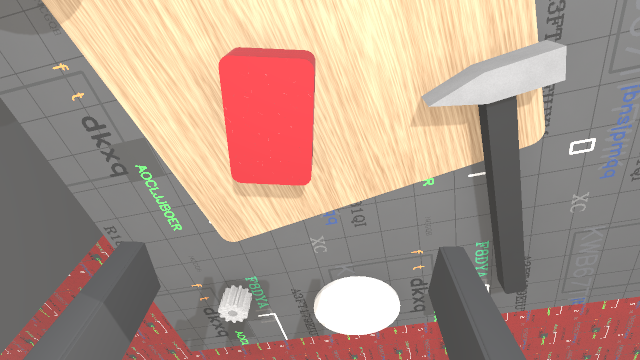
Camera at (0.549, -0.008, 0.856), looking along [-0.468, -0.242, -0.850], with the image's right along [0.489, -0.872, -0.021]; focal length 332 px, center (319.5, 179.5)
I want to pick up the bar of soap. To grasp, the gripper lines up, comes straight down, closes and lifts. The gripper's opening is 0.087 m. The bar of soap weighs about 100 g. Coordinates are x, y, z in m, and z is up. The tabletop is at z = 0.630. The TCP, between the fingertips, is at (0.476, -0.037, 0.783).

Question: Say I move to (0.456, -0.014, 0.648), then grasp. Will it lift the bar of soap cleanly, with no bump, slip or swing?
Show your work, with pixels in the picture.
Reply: Open fingertips: (201, 121) and (331, 122)
Their height above the table: 0.018 m
Way in: clear.
The fingers overlap it by 0.008 m from their tips.
Width at the pads: 0.056 m
Once gripped, the pads press on it head-on.
Weight: about 100 g
Center of mass: (271, 120), 0.001 m horizontally from the middle of where it's gripped
The pads can hold that.
Answer: Yes.
